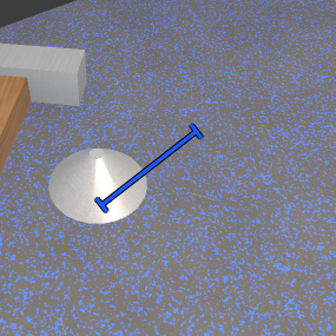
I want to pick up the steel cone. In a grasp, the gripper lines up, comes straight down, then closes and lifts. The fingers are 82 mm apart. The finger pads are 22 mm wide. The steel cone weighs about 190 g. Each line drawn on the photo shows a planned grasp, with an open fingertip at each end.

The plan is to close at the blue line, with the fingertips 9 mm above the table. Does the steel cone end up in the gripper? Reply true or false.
false
